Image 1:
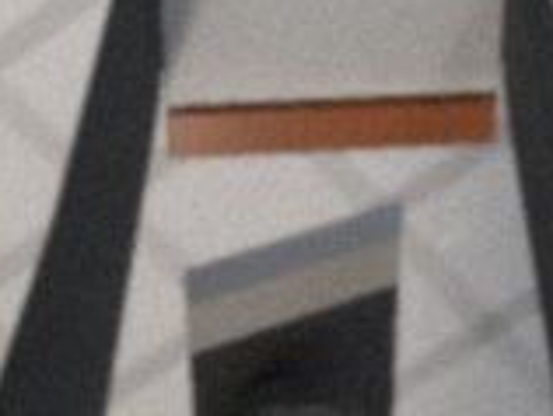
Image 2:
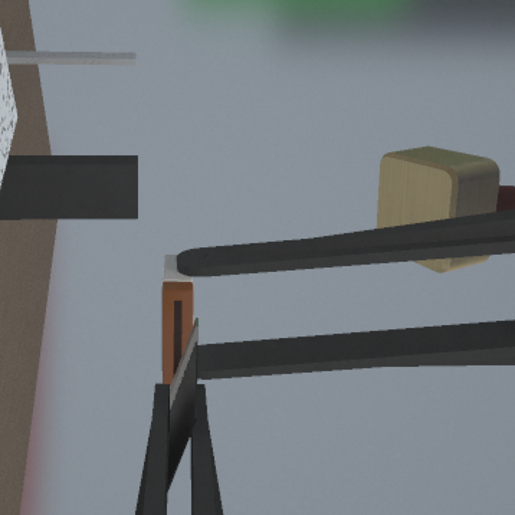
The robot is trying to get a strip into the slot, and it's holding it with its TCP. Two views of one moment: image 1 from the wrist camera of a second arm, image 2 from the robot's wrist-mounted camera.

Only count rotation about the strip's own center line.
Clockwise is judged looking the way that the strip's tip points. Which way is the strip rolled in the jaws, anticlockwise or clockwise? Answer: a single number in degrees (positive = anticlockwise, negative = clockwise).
-17
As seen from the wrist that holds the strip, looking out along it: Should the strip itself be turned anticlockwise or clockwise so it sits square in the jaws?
anticlockwise
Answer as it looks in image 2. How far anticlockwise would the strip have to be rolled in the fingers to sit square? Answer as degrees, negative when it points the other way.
17
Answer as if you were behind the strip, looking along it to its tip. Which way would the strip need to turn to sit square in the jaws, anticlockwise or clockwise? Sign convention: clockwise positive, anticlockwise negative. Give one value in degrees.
-17
